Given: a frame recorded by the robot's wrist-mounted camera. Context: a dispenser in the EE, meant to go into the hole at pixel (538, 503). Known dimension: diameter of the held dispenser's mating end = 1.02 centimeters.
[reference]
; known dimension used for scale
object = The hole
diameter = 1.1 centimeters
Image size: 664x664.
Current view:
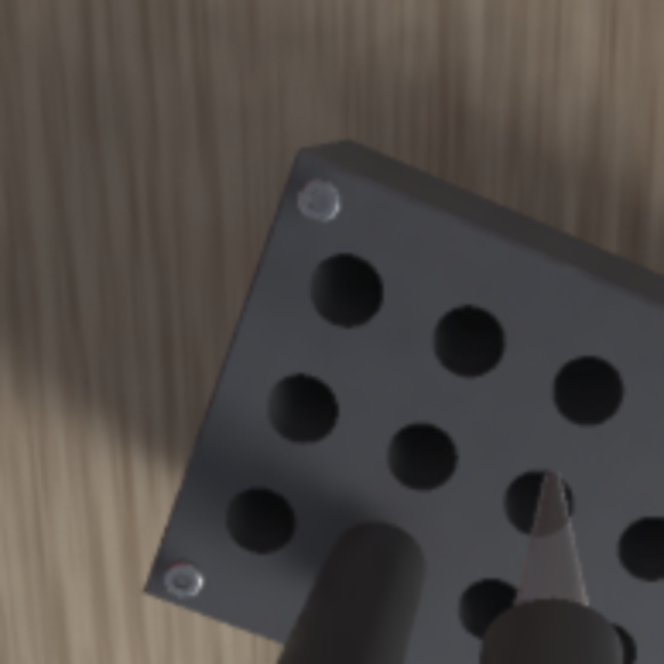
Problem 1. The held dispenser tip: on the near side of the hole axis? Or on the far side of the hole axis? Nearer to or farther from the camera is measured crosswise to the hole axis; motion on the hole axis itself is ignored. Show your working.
Tip at (552, 476), hole at (538, 503)
Gap along the axis ≈ 22.5 mm
Pushed straight in, it lands at (551, 434)
Its miss has a component of 69.1 px to the near side
Scale that way ≈ 6.22 px/mm
Offset = 69.1 / 6.22 = 11.1 mm
=> Near side
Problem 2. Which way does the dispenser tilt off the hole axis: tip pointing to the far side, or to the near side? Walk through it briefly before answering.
If it were straight, the dispenser would be seen about 16° from end-on
It's seen about 30° from end-on
Its tail end leans 30 - 16 = 14° to the far side, so its tip points to the near side
=> Near side
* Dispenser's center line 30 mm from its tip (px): (551, 605)
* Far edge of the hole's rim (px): (538, 536)
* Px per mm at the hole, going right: 6.4
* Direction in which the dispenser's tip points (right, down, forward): [-0.01, -0.51, 0.86]
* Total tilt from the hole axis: 13 degrees
